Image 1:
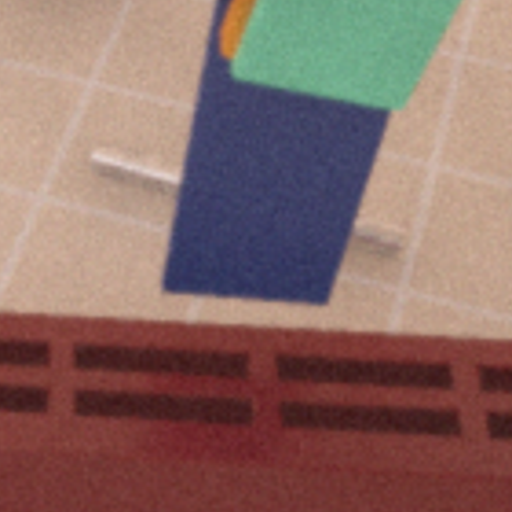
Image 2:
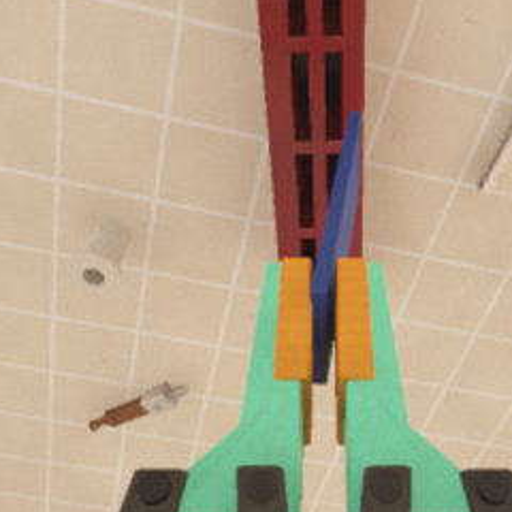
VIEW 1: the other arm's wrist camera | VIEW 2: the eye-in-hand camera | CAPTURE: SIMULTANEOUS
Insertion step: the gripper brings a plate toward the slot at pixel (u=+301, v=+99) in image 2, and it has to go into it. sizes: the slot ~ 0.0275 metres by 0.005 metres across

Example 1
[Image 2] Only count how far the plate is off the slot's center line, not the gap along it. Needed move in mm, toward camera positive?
11.3 mm
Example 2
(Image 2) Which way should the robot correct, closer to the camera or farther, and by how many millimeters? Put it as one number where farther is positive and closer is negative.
-11.3 mm
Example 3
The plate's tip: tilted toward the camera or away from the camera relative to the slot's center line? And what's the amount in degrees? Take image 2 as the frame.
Toward, 1 deg
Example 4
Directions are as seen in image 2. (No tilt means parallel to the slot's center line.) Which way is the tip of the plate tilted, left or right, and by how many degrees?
Right, 8 degrees
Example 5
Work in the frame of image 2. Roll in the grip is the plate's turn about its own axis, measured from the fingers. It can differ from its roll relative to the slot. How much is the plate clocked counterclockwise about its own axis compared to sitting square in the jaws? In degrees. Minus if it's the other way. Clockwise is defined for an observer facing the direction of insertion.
0
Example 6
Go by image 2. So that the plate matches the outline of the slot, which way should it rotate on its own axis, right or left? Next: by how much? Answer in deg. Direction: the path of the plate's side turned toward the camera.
Left, 1 deg
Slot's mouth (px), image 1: [164, 405]
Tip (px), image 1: [243, 291]
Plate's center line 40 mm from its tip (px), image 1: [287, 124]
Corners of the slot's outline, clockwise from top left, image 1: [75, 388], [252, 398], [254, 424], [74, 413]
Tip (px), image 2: [354, 152]
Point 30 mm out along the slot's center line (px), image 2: [297, 152]
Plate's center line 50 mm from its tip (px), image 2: [332, 269]
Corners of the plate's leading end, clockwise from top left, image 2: [349, 110], [361, 111], [358, 191], [347, 190]
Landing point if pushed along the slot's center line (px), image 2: [353, 134]
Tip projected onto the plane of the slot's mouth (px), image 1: [234, 337]
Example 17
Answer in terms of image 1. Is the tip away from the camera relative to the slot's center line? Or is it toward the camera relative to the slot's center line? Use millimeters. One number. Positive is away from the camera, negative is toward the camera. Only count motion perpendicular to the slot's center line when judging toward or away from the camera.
16.4
